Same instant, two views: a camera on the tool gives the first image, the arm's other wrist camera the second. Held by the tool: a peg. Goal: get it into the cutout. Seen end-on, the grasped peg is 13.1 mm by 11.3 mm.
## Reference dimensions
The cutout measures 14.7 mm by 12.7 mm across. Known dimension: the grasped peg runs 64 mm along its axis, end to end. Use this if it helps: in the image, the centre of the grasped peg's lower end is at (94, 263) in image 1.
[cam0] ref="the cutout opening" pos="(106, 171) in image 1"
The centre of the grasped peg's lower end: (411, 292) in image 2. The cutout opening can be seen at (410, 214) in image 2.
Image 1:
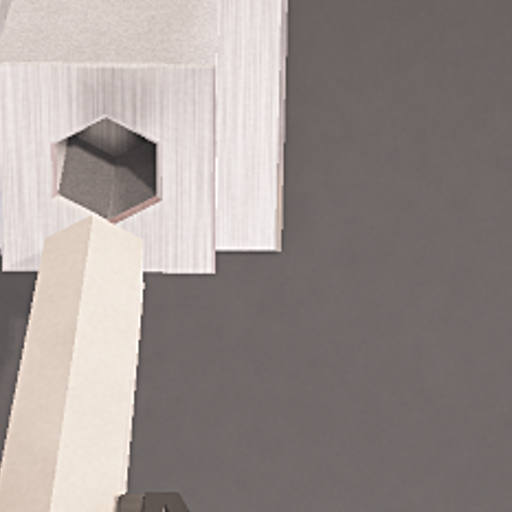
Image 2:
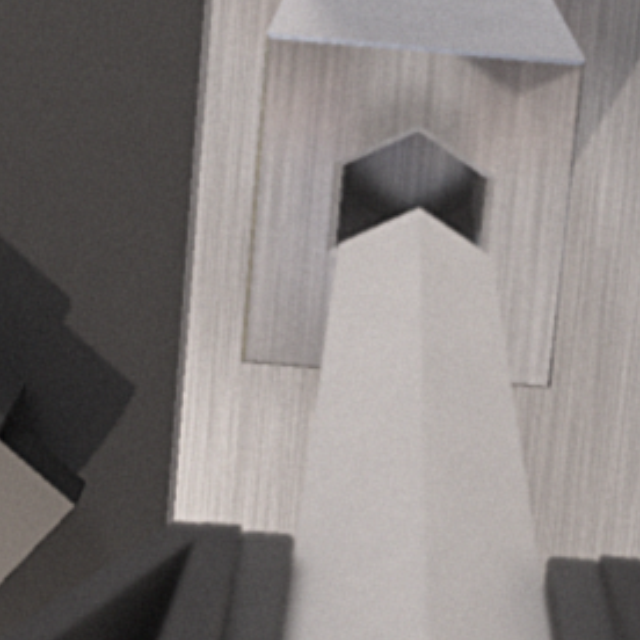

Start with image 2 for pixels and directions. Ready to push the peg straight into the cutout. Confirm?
Yes. It's lined up and straight, so push it straight in.
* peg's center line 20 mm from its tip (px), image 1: (80, 362)
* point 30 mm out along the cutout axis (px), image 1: (89, 299)
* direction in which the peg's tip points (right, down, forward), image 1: [0.00, -0.37, 0.93]
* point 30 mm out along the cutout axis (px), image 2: (410, 340)
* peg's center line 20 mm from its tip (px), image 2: (411, 402)
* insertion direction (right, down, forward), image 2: [0.00, -0.13, 0.99]
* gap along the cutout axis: 22 mm
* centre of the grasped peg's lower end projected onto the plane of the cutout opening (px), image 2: (411, 209)
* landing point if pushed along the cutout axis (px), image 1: (106, 175)
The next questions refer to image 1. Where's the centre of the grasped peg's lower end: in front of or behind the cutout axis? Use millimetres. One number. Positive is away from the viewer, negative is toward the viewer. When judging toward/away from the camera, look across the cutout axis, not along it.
0
